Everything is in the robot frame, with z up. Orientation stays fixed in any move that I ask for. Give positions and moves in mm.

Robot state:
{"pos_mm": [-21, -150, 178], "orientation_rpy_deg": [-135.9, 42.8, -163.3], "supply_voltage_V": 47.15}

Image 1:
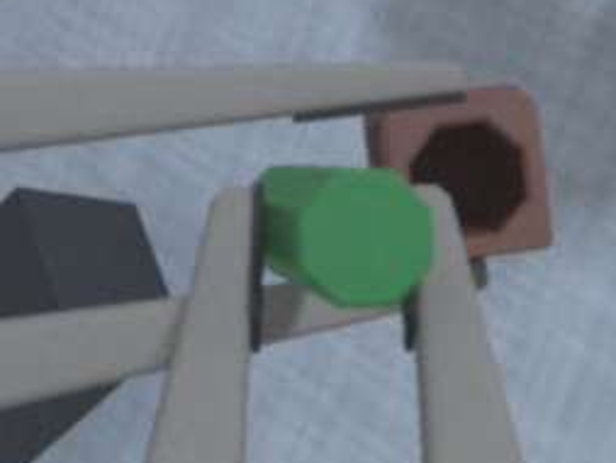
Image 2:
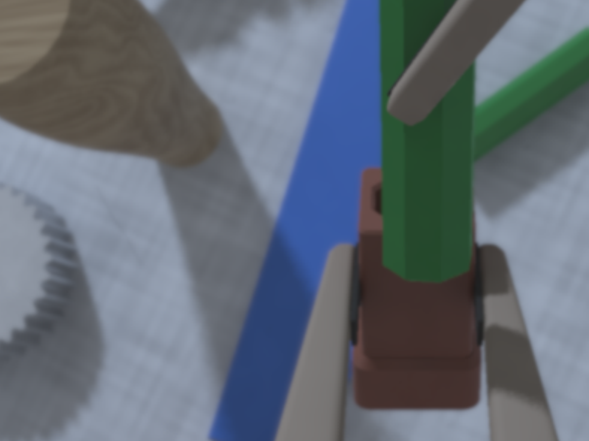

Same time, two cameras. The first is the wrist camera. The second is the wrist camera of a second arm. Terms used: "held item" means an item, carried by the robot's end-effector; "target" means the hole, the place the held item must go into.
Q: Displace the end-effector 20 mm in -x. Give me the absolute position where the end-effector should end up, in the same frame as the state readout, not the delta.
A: [-41, -150, 178]
